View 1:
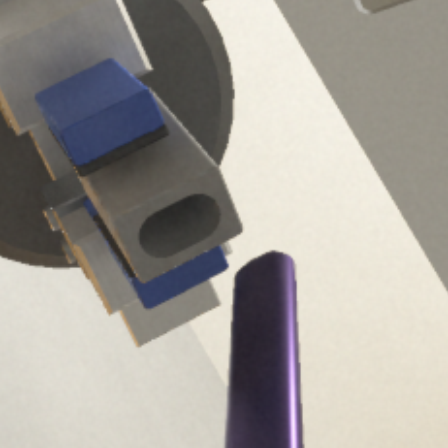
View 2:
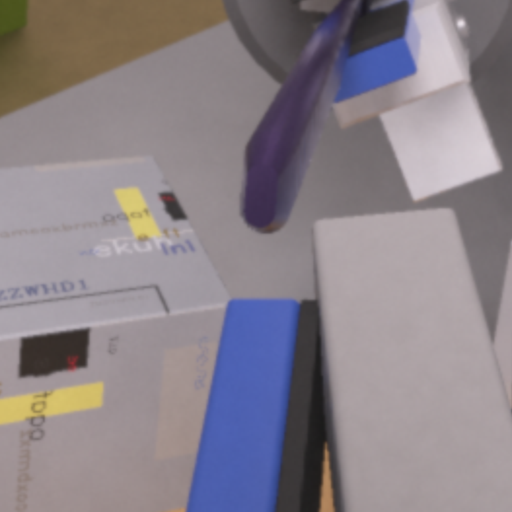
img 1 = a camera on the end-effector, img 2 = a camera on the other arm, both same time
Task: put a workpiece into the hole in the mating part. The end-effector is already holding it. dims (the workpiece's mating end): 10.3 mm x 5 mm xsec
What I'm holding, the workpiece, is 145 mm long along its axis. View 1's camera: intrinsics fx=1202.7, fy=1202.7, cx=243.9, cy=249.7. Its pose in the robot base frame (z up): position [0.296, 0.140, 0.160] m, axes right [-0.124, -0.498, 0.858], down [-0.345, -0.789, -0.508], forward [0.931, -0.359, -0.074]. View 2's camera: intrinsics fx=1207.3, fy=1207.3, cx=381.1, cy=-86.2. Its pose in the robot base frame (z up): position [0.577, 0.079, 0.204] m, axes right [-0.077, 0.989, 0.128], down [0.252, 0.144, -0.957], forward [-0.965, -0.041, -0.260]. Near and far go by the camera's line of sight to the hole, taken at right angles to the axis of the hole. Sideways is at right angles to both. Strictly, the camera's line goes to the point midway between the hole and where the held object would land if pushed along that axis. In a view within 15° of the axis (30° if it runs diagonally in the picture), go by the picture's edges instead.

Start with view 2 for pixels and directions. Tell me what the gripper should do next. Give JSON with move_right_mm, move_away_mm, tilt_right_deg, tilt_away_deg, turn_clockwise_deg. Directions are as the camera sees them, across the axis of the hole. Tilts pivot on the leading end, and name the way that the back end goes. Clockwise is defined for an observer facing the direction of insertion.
{"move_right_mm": 10.5, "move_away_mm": 10.5, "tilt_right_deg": -9, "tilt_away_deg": -20, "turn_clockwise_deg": 7}

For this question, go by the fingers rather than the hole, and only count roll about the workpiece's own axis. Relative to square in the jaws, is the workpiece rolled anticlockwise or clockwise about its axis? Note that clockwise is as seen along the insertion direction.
Anticlockwise

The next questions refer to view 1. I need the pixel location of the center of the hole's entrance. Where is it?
[180, 226]

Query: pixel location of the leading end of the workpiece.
[264, 262]

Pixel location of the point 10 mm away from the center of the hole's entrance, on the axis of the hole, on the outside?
[200, 254]

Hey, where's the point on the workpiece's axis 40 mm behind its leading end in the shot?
[263, 394]

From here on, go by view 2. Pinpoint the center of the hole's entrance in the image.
[385, 290]

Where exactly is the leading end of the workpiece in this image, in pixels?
[260, 195]

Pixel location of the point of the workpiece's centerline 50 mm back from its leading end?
[318, 75]

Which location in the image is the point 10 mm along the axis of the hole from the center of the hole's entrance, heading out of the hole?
[372, 223]

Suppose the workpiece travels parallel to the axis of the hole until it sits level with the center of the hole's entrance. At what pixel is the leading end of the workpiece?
[262, 219]

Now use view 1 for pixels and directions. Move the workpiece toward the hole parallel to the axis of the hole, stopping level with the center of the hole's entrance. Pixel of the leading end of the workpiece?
[256, 253]

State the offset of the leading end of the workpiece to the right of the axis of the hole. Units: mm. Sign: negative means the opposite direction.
7.1

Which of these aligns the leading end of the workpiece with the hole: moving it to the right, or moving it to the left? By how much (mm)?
Left, 7.1 mm
